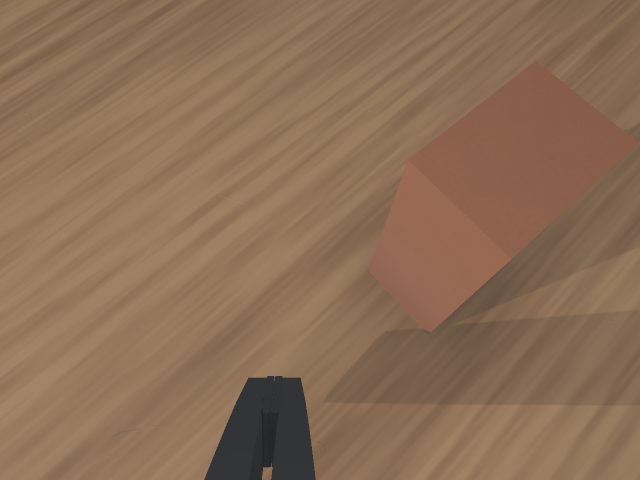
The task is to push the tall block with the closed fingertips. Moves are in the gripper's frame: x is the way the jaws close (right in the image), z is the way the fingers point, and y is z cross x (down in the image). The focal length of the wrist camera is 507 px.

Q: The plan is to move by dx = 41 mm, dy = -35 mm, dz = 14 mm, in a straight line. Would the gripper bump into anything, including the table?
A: Yes.

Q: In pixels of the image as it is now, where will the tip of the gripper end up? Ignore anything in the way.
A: (406, 279)
